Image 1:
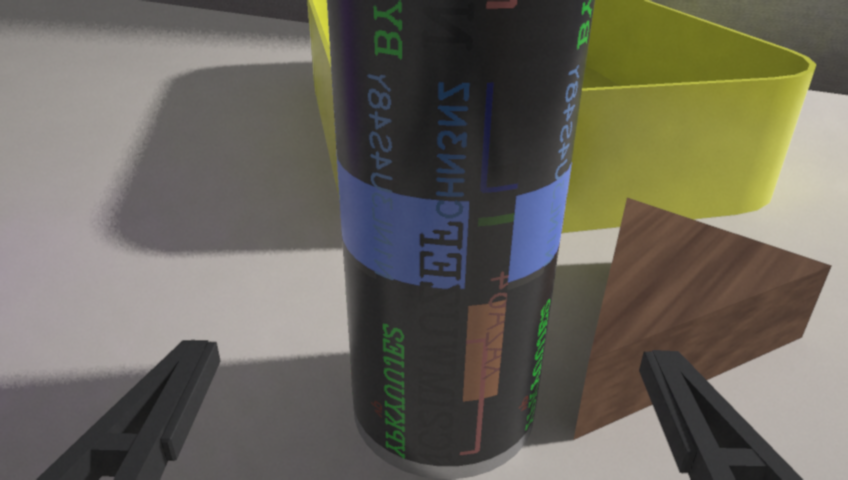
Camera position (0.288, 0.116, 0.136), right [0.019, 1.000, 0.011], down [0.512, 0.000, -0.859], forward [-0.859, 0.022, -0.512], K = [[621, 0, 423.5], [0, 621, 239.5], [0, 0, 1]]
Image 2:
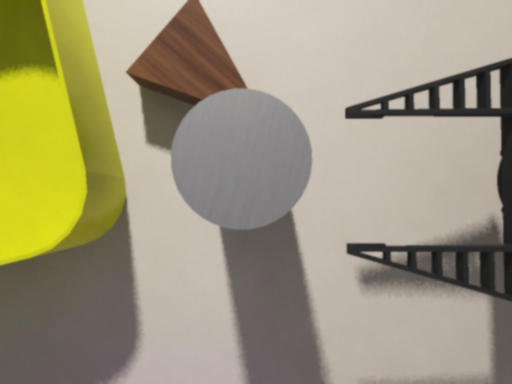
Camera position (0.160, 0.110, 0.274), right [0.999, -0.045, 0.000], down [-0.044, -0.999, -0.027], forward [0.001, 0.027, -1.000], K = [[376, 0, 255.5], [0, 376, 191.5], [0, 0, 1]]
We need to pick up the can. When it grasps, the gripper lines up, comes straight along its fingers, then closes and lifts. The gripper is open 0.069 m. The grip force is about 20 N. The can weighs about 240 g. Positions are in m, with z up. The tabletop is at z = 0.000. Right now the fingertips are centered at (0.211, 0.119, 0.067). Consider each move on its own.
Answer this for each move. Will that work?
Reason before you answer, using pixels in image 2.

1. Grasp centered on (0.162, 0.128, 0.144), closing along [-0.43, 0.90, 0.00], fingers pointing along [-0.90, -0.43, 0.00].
Open fingertips: (213, 63) and (306, 237)
Their height above the table: 0.144 m
Way in: clear.
Between the pads: nothing. They close 0.007 m to the side of it.
Answer: No.

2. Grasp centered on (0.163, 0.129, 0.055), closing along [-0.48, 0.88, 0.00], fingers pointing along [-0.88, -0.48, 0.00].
Open fingertips: (228, 119) and (289, 220)
Their height above the table: 0.055 m
Way in: clear.
The fingers overlap it by 0.019 m from their tips.
Width at the pads: 0.049 m
Once gripped, the pads press on it about 20° from head-on.
Weight: about 240 g
Center of mass: (246, 172)
The pads can hold that.
Answer: Yes.

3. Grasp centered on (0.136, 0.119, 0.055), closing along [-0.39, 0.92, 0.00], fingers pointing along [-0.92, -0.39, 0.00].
Open fingertips: (187, 135) and (238, 242)
Their height above the table: 0.055 m
Way in: clear.
The fingers overlap it by 0.048 m from their tips.
Width at the pads: 0.052 m
Once gripped, the pads press on it about 5° from head-on.
Weight: about 240 g
Center of mass: (246, 172)
The pads can hold that.
Answer: Yes.
